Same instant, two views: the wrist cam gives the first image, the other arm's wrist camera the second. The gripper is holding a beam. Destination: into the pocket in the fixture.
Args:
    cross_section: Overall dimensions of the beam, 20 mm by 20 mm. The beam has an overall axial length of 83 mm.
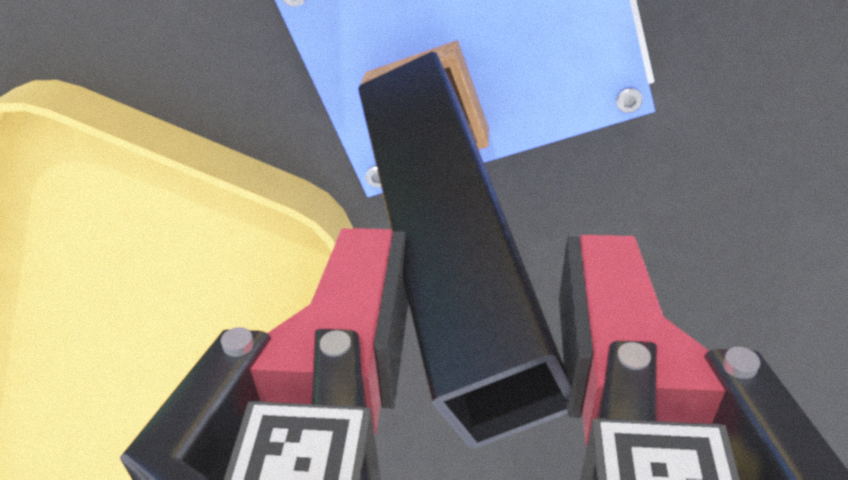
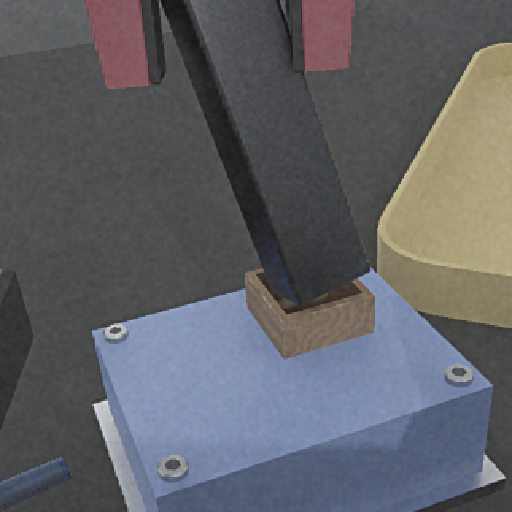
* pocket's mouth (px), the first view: (424,118)
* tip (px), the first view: (411,100)
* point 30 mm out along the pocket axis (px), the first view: (412,174)
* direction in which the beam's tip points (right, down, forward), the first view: [-0.20, -0.71, 0.67]
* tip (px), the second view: (319,280)
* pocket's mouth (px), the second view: (307,283)
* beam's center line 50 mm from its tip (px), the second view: (248,84)
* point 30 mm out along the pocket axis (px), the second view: (303,176)
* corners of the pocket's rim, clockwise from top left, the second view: (254,274), (326,254), (363,292), (286,314)
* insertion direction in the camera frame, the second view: [0.09, 0.83, 0.54]
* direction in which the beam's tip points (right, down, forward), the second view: [0.36, 0.89, 0.29]
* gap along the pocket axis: 4.9 mm
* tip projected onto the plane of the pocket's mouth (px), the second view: (319,297)
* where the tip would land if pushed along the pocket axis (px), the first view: (413,92)
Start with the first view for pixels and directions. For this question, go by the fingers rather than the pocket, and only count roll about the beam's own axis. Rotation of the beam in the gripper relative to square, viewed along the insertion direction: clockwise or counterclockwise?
Counterclockwise
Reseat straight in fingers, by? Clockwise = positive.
+19°
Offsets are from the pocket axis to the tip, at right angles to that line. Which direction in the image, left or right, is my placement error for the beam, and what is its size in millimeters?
Left, 4.0 mm
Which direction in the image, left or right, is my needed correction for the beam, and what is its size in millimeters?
Right, 4.0 mm
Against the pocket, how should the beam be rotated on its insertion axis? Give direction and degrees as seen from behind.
Clockwise 2°
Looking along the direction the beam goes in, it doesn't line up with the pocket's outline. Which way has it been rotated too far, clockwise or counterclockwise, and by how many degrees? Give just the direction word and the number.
counterclockwise 2
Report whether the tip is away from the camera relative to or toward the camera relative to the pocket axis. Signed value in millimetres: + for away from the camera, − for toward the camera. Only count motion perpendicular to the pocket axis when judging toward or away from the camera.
-5.9
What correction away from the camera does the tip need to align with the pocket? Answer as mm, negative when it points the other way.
5.9
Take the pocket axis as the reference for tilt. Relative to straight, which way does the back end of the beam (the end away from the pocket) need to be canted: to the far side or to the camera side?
Camera side
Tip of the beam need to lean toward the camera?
No
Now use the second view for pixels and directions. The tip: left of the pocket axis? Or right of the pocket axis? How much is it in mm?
right, 3.0 mm
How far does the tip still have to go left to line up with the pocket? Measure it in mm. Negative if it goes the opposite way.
3.0
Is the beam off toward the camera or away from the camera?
toward the camera
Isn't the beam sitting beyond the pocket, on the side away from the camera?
No
